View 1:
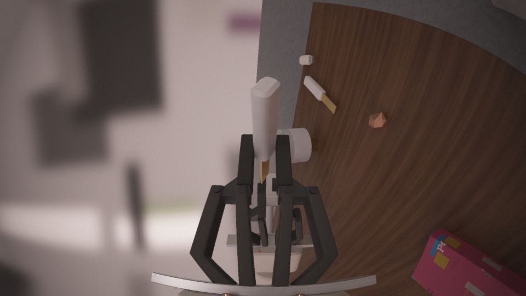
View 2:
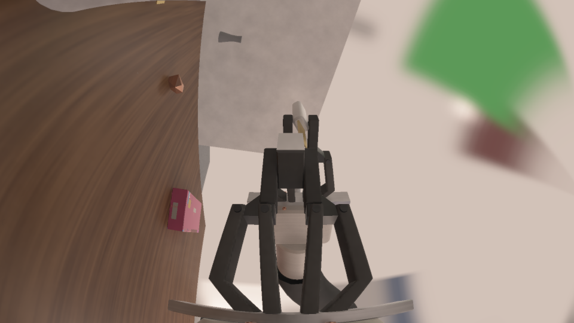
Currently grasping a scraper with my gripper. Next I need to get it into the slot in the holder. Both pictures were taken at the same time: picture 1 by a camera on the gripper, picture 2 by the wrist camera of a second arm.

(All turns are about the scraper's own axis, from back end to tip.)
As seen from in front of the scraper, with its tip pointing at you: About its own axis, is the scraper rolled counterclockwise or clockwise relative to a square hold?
Counterclockwise
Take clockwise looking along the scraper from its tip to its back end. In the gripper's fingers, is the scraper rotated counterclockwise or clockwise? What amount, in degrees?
Counterclockwise, 29.5 degrees
